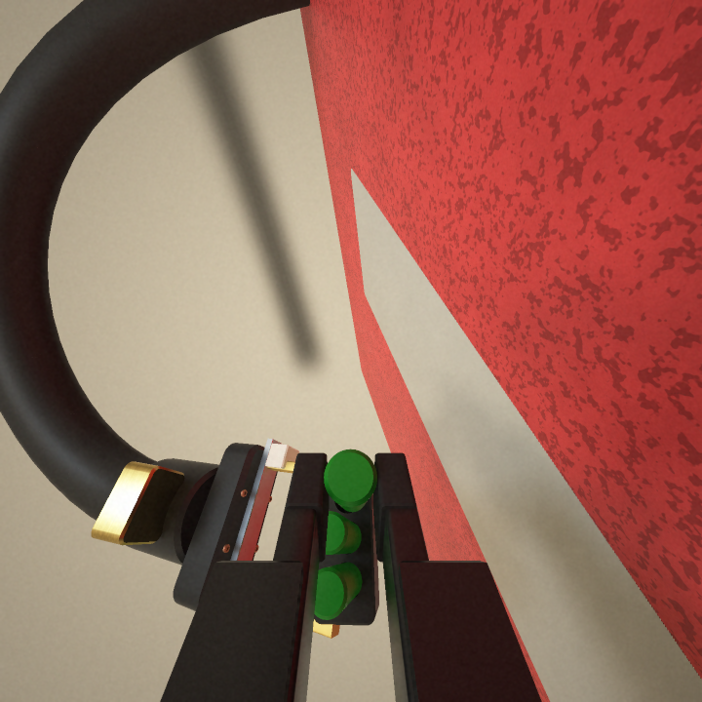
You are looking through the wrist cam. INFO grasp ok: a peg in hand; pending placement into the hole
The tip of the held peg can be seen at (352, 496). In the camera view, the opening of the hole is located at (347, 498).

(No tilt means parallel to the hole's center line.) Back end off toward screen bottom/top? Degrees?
Toward screen bottom, 5°
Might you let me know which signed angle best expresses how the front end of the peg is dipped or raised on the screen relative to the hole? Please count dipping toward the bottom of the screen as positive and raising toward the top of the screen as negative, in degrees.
-5°
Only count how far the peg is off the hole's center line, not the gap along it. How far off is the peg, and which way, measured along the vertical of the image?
1 mm toward the bottom
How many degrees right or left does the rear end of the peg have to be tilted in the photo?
7° left.
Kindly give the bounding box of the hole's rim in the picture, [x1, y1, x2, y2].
[334, 484, 360, 513]
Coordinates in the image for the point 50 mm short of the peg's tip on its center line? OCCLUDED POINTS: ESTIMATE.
(351, 488)
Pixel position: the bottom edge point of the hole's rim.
(347, 513)
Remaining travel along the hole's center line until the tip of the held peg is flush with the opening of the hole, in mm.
Can't tell exactly from nearly end-on: probably 7 to 29 mm. A look from the side would help.
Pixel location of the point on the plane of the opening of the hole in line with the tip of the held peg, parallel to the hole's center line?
(355, 500)
